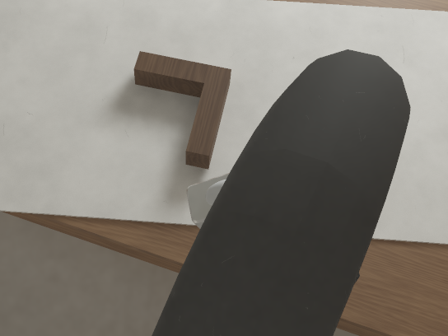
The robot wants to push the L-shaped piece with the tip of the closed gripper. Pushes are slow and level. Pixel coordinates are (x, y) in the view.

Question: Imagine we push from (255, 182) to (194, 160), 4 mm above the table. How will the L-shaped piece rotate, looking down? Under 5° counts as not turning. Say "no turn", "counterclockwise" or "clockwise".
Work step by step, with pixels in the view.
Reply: In the view, it goes mostly left.
The center of mass is at (193, 98). Projected to the push's height, it's at (192, 103).
The push's line passes below the center of mass.
Pushing left, below the center of mass, turns it clockwise.
Answer: clockwise
